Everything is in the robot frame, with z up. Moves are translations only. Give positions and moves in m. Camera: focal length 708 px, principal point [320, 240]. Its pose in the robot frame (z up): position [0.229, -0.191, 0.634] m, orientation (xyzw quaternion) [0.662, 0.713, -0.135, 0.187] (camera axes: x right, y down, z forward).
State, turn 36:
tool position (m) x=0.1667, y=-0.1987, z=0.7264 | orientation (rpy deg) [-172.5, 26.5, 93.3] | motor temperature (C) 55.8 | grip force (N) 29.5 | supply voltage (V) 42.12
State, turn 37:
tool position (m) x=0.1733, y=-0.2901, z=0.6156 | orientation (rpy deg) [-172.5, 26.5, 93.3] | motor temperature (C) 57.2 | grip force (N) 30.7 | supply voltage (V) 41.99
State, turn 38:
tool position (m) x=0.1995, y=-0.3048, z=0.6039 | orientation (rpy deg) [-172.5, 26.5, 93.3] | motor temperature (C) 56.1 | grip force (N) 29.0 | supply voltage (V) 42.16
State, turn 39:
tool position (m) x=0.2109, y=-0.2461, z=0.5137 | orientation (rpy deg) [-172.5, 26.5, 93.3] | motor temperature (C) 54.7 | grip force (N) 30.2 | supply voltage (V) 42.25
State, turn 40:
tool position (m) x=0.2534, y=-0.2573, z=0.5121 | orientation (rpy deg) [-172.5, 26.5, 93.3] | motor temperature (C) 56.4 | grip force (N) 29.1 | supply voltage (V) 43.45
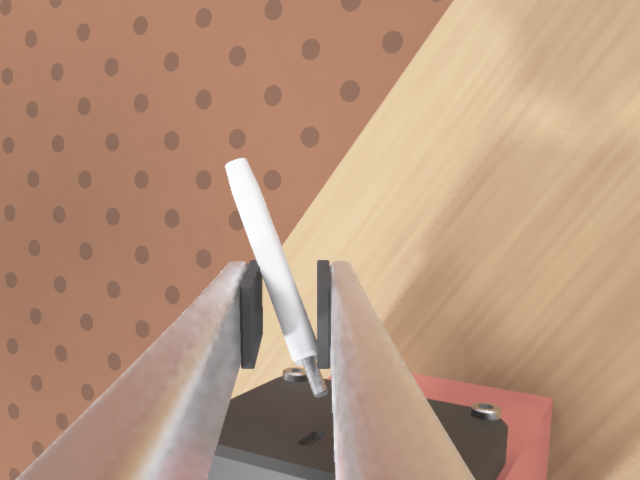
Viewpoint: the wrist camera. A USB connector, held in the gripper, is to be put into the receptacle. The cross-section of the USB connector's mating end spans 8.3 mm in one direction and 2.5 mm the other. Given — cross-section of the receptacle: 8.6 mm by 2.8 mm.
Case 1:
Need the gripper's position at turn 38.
x=0.1995, y=-0.3048, z=0.6039
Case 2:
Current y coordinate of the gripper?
-0.2573 m
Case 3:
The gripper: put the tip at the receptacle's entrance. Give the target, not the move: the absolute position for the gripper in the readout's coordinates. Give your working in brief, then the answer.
Now at x=0.2534, y=-0.2573, z=0.5121
Move by x=0.0098, y=-0.0029, z=-0.0028
x: 0.2534 + 0.0098 = 0.2632
y: -0.2573 - 0.0029 = -0.2602
z: 0.5121 - 0.0028 = 0.5093
Answer: x=0.2632, y=-0.2602, z=0.5093
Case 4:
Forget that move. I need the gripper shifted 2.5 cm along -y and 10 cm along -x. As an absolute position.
x=0.1534, y=-0.2823, z=0.5121
